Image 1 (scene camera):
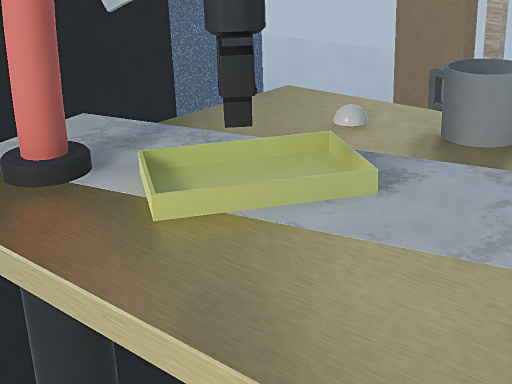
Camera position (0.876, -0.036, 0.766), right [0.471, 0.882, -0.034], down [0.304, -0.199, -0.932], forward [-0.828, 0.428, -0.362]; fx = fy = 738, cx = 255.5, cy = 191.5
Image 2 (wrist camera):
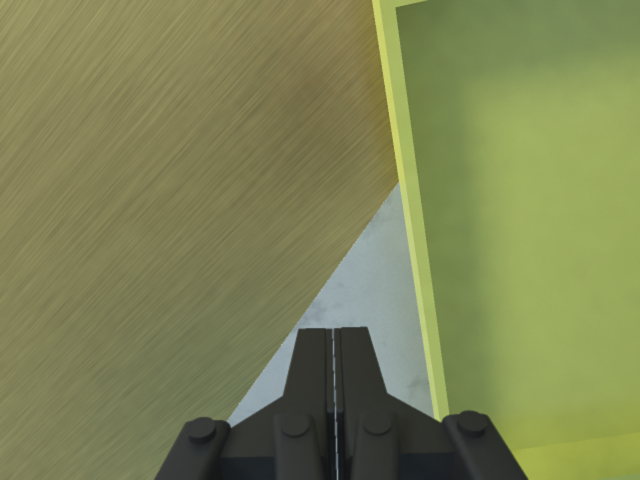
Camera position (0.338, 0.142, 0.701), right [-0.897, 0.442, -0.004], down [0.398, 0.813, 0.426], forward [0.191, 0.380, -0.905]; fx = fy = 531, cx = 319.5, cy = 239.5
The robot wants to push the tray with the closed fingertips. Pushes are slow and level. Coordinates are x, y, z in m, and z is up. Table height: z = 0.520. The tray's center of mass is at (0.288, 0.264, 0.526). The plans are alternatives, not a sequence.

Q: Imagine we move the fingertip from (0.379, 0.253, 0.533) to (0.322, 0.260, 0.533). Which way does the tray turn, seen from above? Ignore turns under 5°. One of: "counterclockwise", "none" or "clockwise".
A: none

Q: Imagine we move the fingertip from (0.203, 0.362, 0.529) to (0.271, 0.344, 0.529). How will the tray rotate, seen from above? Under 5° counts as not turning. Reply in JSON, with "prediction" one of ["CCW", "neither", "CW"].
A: {"prediction": "CW"}

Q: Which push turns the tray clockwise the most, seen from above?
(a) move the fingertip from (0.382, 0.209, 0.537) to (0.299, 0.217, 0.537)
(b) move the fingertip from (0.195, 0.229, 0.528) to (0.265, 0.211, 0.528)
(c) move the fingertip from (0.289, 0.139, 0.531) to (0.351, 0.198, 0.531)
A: (a)

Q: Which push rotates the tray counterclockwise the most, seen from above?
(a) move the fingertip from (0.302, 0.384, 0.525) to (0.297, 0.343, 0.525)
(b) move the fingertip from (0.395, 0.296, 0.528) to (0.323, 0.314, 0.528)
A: (b)
